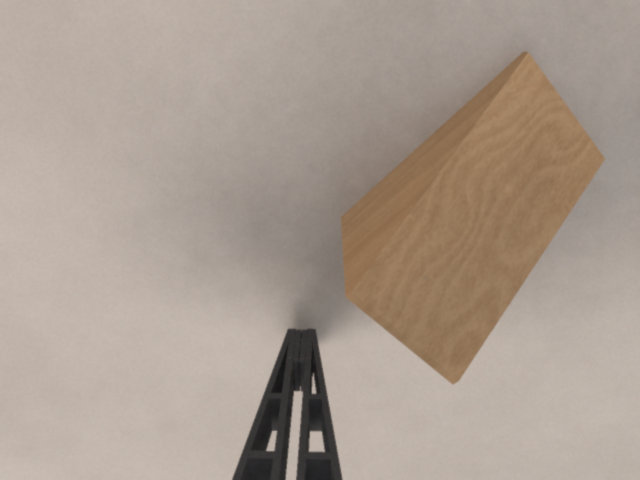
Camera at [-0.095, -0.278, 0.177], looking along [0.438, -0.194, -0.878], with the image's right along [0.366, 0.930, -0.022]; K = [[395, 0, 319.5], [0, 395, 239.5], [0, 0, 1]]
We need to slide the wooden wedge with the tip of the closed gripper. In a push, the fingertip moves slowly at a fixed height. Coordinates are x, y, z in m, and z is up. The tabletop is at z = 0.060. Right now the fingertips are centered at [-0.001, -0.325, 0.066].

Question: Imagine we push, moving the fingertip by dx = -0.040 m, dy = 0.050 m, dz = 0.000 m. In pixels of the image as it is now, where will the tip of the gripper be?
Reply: [400, 208]

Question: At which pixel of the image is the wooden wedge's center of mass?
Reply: [451, 229]

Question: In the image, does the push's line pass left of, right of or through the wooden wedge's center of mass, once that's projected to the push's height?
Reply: Left of it

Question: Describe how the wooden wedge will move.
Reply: It slides, and turns clockwise by about 20° (seen from above).

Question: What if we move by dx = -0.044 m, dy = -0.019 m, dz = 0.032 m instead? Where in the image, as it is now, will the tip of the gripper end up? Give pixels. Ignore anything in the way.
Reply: [163, 331]
